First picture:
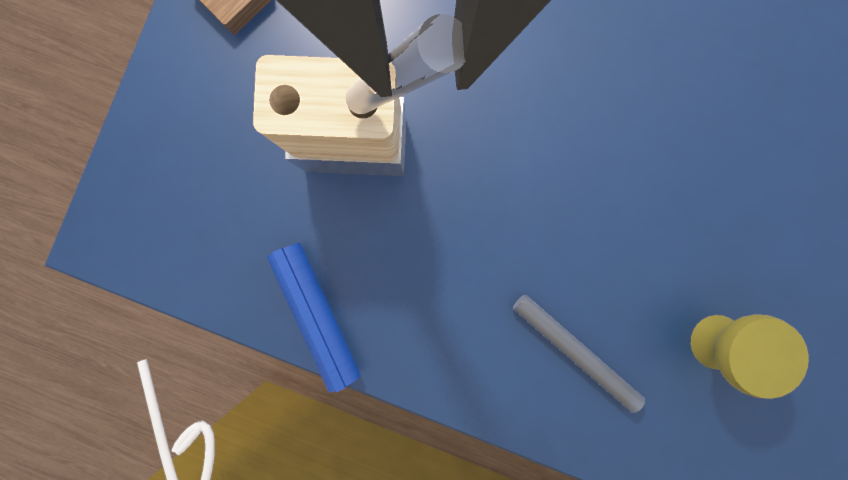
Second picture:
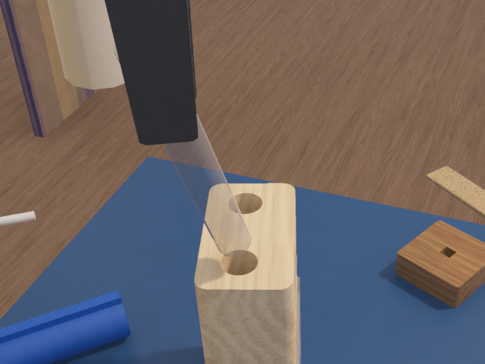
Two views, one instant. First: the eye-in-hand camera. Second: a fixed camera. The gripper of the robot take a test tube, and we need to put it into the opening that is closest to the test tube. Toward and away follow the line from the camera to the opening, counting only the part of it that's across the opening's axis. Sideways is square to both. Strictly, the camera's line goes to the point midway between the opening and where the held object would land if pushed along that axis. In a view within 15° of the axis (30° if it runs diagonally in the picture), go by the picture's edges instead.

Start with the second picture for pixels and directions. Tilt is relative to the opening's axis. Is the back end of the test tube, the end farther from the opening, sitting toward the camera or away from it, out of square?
Toward the camera

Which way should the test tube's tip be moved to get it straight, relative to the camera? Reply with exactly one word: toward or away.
toward

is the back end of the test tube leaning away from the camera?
no

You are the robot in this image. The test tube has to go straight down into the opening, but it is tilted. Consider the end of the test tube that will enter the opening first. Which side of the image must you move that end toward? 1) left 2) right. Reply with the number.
1

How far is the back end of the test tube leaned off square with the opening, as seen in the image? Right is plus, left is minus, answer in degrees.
-11°

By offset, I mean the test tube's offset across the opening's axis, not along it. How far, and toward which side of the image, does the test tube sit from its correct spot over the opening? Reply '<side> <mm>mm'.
left 1.2mm

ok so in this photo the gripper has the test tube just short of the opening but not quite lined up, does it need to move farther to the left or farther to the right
farther to the right

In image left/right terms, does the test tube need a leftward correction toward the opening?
No
